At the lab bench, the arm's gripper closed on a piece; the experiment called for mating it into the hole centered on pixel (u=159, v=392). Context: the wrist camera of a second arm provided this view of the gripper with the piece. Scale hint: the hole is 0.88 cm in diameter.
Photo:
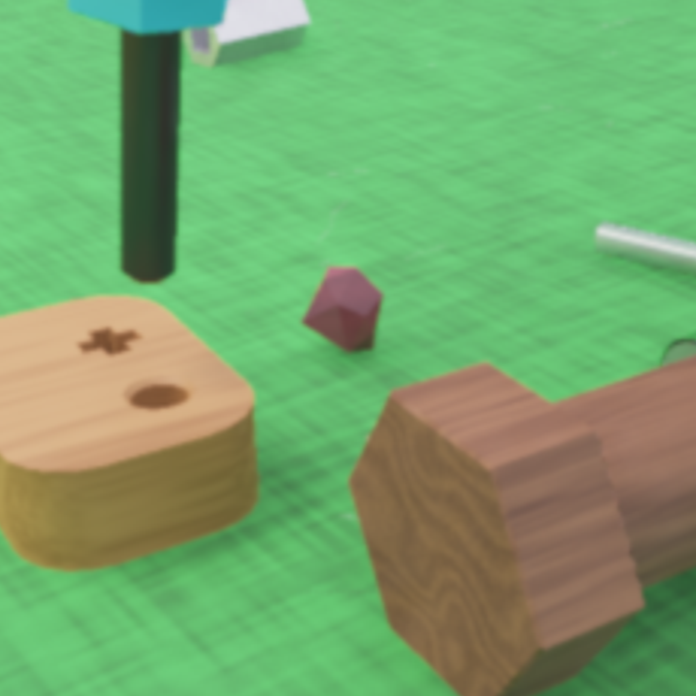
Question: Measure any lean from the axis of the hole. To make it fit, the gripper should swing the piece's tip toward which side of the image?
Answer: Right
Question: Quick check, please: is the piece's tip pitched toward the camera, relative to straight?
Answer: No
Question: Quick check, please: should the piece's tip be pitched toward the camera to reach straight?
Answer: Yes
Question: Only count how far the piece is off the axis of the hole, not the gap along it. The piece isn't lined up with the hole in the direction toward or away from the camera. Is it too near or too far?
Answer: Too far
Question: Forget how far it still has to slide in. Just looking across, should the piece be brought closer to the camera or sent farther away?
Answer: closer
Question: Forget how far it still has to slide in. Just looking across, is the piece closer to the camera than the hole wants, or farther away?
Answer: farther away
